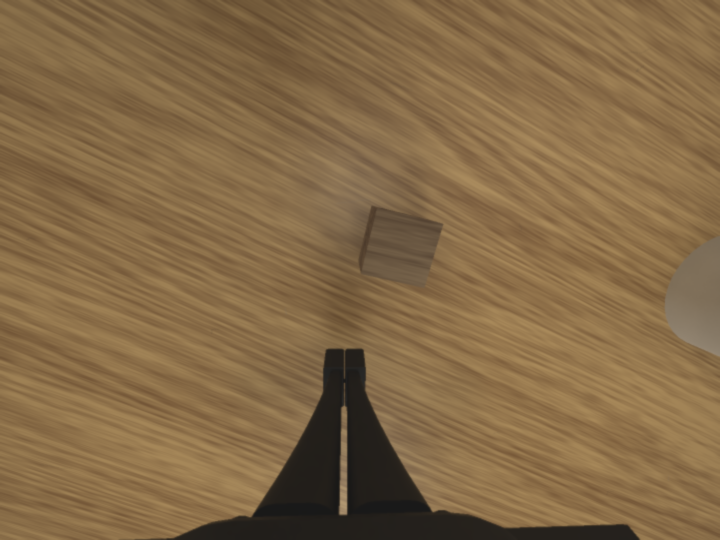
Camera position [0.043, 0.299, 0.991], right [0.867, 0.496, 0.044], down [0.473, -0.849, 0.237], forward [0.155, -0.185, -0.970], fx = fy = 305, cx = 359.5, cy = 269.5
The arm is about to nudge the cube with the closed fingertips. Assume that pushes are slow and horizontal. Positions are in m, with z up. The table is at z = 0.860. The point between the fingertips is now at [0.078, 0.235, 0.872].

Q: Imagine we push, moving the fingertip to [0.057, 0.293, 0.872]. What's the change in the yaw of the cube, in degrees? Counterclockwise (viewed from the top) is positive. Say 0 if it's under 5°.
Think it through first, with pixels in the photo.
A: The push goes from [344, 366] to [370, 226].
In the photo, it goes mostly up.
The center of mass is at [396, 244].
The push's line passes left of the center of mass.
Pushing up, left of the center of mass, turns it clockwise.
Answer: -62
